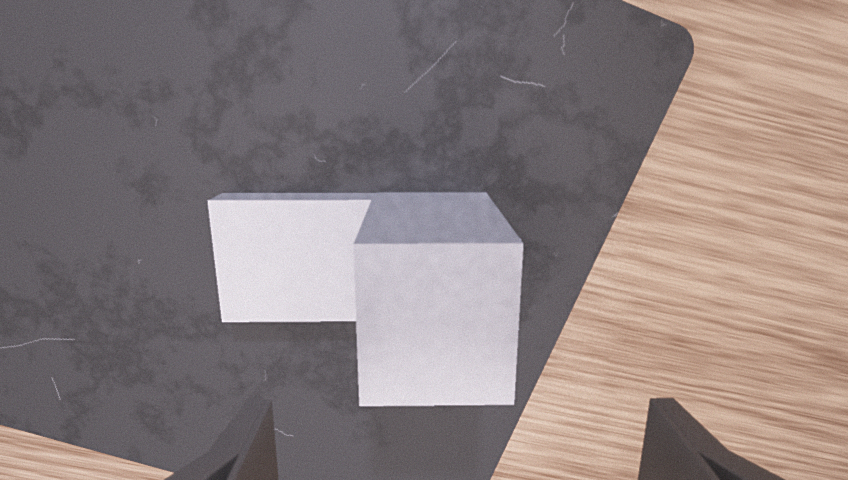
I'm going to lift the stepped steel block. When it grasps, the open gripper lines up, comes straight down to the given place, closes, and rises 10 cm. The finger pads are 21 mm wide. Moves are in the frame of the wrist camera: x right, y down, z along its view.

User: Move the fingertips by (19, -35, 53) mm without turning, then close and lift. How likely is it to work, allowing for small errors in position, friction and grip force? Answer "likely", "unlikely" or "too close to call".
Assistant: unlikely
